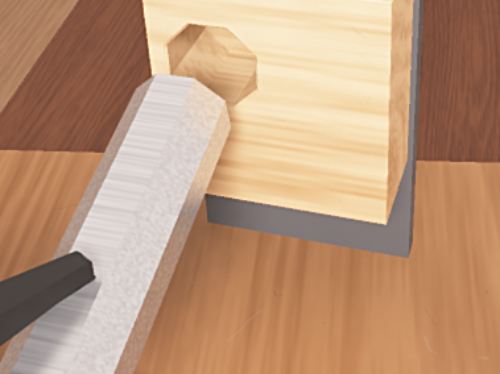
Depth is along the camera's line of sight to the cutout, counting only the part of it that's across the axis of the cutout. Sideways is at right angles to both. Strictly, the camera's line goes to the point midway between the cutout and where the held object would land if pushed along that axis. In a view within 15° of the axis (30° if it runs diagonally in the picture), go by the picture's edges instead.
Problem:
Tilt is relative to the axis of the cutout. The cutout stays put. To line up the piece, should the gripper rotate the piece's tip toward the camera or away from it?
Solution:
Rotate the tip 11° away from the camera.

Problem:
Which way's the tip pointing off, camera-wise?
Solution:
Toward the camera.

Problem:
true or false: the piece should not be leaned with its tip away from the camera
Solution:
false

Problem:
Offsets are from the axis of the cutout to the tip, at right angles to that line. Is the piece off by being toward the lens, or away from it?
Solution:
Away from the lens, 6.6 mm.

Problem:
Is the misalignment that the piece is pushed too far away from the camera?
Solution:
Yes

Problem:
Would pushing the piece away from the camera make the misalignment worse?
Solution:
Yes

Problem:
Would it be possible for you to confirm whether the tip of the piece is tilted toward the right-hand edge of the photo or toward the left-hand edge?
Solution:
It is tilted toward the left-hand edge.

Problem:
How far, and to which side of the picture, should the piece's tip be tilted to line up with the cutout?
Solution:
8° to the right

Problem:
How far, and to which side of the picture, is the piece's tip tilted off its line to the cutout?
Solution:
8° to the left
